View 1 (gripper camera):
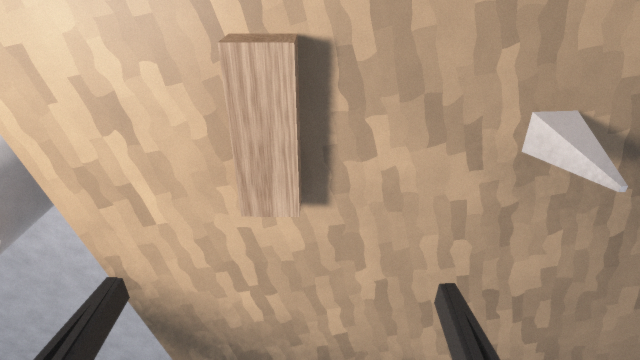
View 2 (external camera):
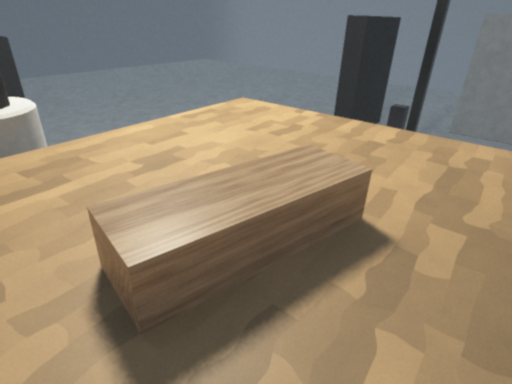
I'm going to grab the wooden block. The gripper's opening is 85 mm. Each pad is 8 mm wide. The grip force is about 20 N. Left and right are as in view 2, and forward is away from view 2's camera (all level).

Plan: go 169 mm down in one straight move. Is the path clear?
No.
